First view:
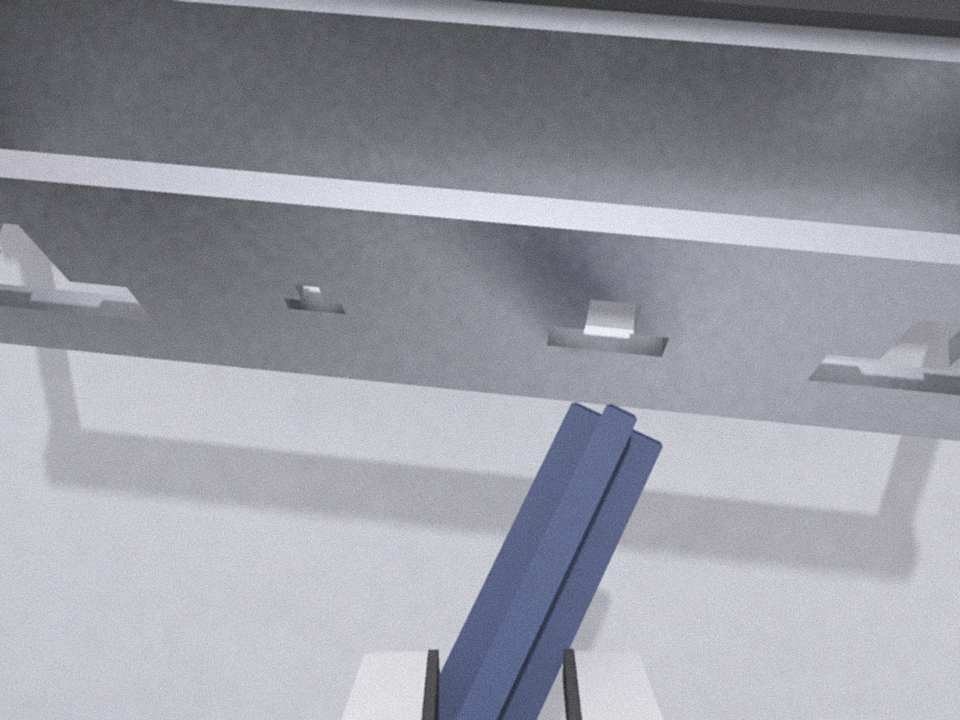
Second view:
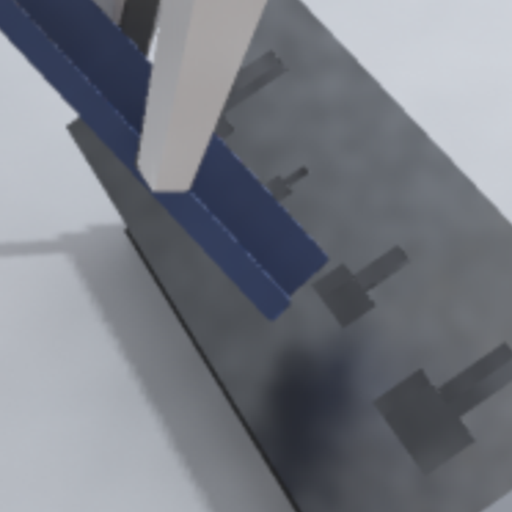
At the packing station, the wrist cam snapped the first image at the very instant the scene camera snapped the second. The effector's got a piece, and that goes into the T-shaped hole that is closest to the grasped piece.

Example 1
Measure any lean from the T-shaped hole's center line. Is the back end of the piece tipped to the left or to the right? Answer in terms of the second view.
left

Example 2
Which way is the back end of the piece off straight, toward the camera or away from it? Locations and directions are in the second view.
Away from the camera, by 20°.

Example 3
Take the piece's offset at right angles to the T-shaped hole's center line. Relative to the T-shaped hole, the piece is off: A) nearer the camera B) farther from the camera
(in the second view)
A

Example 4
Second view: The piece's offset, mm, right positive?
-7 mm

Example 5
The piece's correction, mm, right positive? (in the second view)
7 mm
